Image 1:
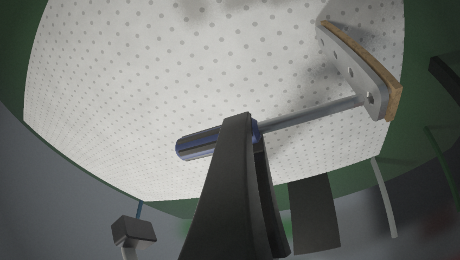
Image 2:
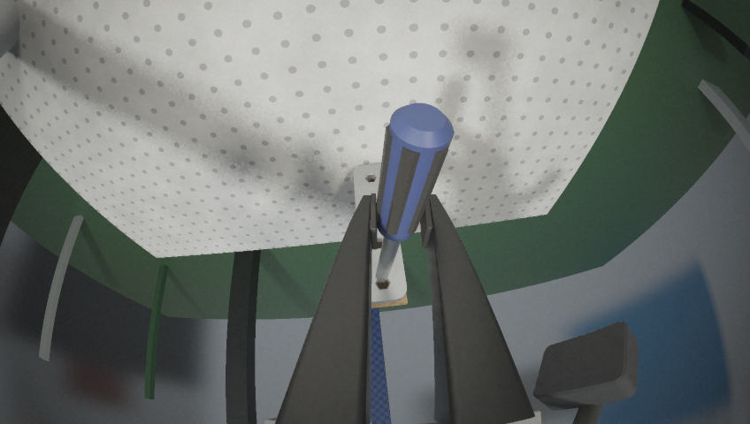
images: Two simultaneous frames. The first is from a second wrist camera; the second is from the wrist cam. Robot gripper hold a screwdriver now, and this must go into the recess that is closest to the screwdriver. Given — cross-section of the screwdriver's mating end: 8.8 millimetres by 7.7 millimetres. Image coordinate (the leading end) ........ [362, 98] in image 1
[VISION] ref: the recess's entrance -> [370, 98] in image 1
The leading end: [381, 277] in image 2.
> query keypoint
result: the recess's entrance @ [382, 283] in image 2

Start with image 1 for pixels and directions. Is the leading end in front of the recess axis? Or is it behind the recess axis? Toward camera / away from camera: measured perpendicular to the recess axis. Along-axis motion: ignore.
Behind

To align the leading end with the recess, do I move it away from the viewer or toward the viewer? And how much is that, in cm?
0.2 cm toward

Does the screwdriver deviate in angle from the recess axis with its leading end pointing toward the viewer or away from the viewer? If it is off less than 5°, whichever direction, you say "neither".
Away

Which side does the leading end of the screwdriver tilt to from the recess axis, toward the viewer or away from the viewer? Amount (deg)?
6° away

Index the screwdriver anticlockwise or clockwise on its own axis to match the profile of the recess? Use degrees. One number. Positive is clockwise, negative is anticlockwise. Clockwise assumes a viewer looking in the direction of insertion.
-6

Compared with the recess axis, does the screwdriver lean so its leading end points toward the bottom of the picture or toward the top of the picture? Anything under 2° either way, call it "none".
none

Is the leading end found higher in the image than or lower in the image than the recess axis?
Higher

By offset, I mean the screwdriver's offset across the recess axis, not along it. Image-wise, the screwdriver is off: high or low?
High
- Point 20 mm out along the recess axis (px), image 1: [347, 105]
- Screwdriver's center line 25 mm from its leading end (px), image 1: [333, 107]
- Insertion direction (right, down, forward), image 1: [0.89, -0.27, -0.36]
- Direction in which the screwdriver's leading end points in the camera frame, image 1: [0.93, -0.27, -0.26]
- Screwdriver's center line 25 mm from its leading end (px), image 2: [384, 265]
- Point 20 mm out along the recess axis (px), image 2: [382, 273]
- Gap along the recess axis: 0.6 cm
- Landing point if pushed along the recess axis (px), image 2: [381, 279]
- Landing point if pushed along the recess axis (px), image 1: [368, 96]

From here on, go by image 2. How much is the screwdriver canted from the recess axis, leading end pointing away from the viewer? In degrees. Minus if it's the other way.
3
